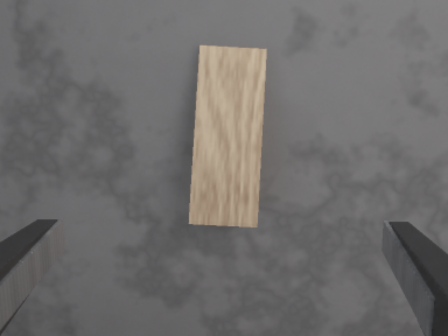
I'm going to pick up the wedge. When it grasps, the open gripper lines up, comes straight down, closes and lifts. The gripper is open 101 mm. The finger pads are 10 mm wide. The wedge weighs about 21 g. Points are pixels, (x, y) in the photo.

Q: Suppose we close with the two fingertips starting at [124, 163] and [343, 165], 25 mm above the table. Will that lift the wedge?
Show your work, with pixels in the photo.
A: Way in: clear.
Between the pads: nothing. They close 9 mm short of it.
Answer: No.
